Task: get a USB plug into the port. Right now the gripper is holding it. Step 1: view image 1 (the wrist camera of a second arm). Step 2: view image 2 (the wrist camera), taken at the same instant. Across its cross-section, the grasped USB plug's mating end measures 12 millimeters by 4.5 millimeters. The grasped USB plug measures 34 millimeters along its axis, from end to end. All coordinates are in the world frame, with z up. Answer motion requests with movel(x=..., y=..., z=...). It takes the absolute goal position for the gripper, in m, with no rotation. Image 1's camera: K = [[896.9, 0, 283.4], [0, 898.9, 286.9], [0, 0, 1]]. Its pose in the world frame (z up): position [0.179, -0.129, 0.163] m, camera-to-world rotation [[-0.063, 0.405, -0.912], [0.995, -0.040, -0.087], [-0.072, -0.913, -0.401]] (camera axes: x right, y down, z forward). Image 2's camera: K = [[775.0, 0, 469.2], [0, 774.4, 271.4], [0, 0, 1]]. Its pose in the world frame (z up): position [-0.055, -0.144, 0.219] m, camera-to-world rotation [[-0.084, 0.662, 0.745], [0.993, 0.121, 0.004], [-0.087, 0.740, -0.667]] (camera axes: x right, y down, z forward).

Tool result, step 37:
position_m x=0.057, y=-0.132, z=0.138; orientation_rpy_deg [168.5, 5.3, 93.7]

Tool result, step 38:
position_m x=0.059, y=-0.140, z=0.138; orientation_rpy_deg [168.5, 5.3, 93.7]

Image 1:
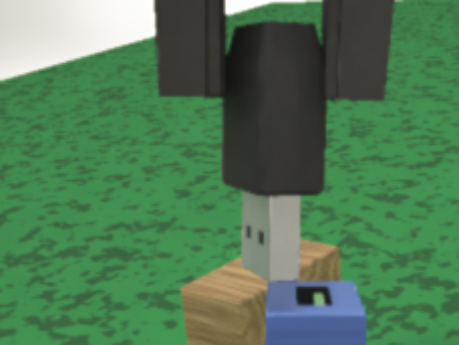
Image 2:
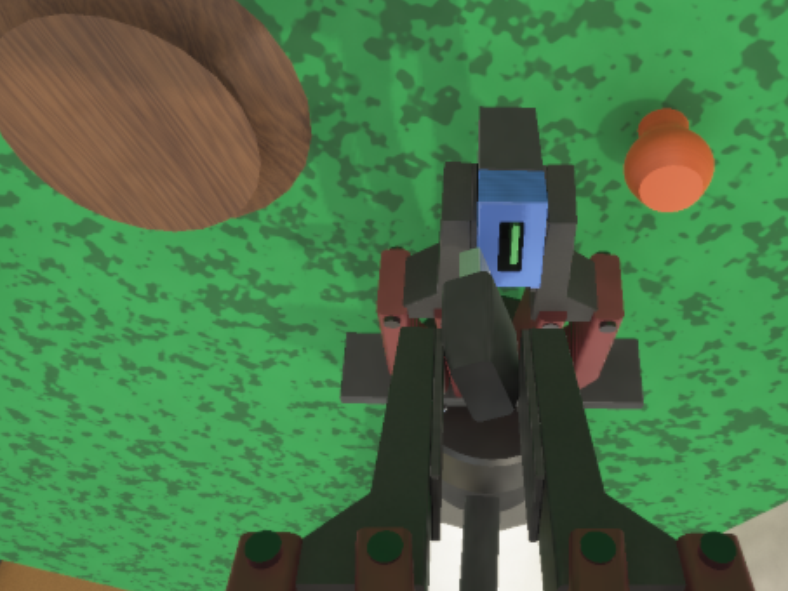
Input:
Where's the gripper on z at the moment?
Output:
0.138
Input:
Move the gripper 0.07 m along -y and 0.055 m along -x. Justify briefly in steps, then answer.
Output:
Now at x=0.059, y=-0.140, z=0.138
Move by x=-0.055, y=-0.070, z=0.000
x: 0.059 - 0.055 = 0.004
y: -0.140 - 0.070 = -0.210
z: 0.138 + 0.000 = 0.138
Answer: movel(x=0.004, y=-0.210, z=0.138)
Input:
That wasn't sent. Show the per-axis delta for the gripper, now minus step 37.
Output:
x=0.002, y=-0.008, z=0.000
